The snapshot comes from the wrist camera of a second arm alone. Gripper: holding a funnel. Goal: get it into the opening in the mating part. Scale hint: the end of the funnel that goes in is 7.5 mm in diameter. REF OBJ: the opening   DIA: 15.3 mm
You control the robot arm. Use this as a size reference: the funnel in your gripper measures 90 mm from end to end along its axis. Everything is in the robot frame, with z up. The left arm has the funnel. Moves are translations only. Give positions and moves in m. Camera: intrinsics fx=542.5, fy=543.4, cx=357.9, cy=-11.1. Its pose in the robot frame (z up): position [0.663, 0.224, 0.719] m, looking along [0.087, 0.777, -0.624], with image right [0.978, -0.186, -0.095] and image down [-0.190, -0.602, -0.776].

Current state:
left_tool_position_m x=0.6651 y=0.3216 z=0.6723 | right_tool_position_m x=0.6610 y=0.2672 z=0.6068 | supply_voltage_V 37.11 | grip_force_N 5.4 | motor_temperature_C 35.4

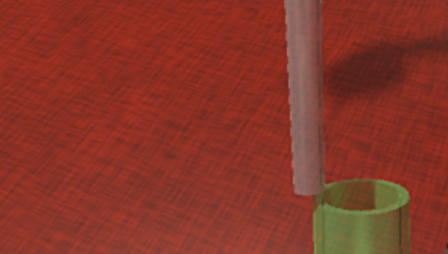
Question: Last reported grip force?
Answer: 5.4 N

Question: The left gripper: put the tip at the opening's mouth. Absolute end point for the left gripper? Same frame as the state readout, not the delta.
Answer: x=0.6745 y=0.3211 z=0.6673
